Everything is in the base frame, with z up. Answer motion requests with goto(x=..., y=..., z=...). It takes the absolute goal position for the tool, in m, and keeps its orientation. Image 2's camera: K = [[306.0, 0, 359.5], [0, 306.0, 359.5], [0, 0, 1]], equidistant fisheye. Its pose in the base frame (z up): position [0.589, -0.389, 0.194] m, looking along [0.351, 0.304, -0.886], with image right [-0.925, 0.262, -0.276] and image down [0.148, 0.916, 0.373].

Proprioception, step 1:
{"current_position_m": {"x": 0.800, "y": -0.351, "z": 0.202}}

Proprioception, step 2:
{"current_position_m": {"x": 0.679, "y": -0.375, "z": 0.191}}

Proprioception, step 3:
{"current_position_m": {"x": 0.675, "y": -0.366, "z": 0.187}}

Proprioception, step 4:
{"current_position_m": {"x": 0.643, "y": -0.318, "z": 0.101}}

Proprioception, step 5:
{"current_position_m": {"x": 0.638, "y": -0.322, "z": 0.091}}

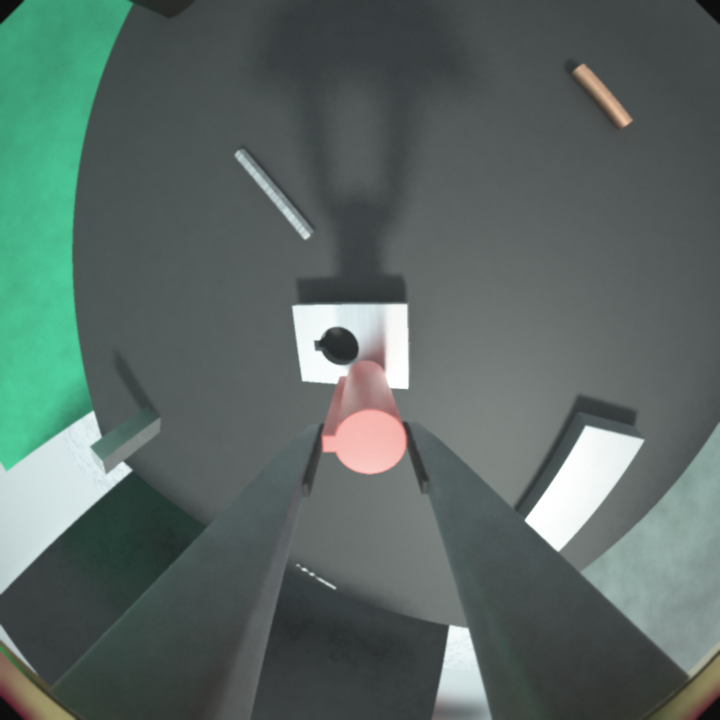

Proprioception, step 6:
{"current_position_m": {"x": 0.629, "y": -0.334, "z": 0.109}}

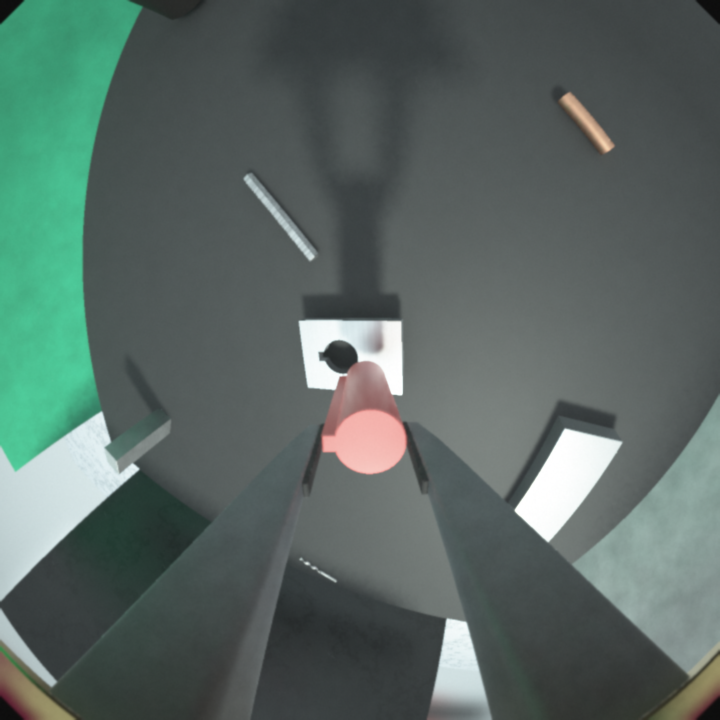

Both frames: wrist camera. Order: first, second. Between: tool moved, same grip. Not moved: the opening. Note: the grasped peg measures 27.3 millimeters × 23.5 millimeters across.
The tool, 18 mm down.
goto(x=0.629, y=-0.334, z=0.091)

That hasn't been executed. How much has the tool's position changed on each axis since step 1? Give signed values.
{"x": -0.171, "y": 0.017, "z": -0.093}
